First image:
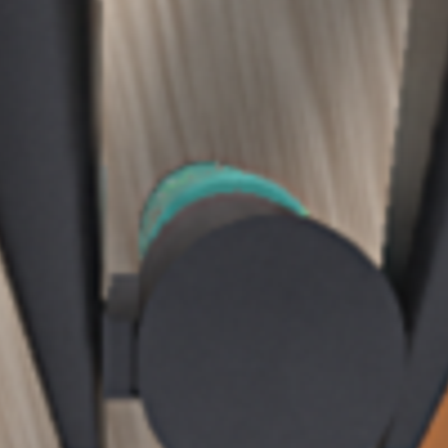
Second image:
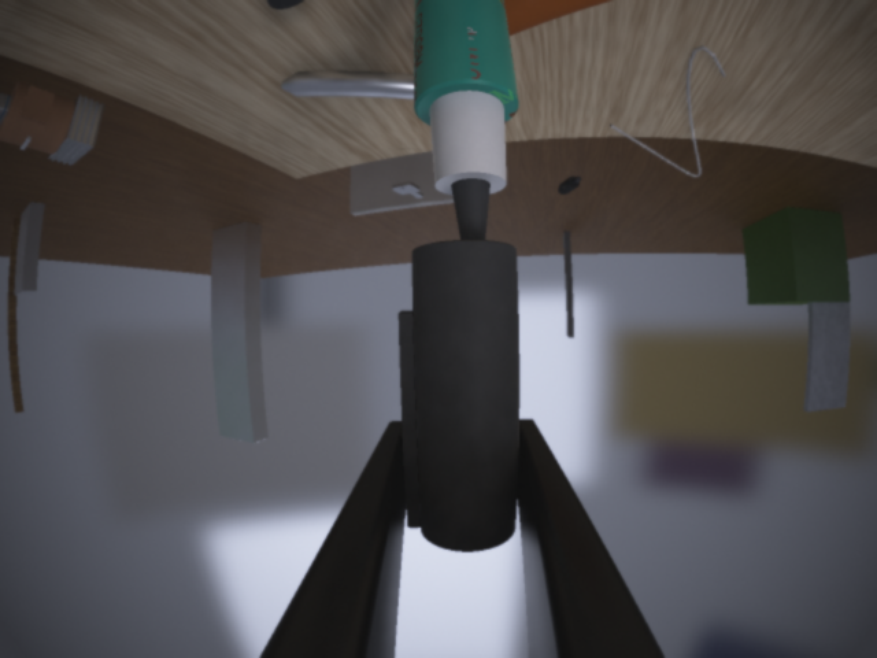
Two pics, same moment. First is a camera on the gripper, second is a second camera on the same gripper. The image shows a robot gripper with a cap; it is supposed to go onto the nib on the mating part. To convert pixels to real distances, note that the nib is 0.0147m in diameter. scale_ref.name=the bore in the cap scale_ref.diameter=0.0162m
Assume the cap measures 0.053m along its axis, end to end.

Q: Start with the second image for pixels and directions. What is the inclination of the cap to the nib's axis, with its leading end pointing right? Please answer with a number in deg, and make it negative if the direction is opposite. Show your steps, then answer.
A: Leading end at [464, 250]
50 mm back along its center line: [468, 512]
If it were straight, that would be at [468, 512]
The difference has a component of 0.0 px right
At about 5.12 px/mm, that's 0.0 / 5.12 = 0.0 mm
Its rear end leans asin(0.0 / 50) = 0° that way
Final answer: 0
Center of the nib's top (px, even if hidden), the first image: [247, 297]
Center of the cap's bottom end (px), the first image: [231, 298]
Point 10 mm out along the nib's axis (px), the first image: [254, 306]
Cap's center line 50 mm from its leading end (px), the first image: [267, 358]
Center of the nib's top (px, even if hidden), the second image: [473, 242]
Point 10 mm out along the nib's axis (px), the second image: [474, 297]
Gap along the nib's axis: 1.4 mm
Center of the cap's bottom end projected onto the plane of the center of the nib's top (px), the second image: [463, 242]
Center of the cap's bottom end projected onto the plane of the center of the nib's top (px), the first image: [230, 297]
